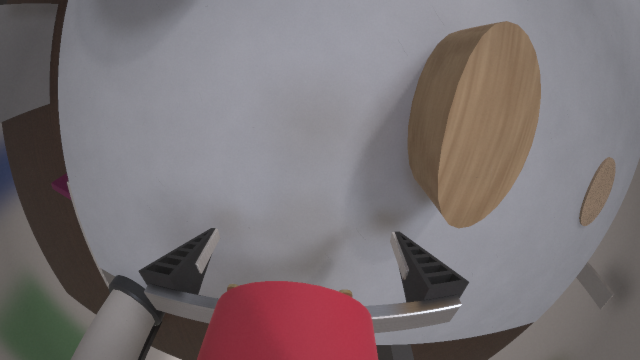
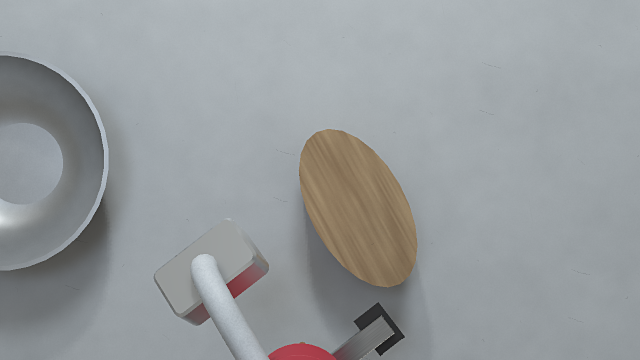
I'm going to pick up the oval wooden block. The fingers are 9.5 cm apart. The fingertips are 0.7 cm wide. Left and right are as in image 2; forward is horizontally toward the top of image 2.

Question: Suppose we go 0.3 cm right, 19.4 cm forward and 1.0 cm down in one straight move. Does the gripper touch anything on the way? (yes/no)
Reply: yes
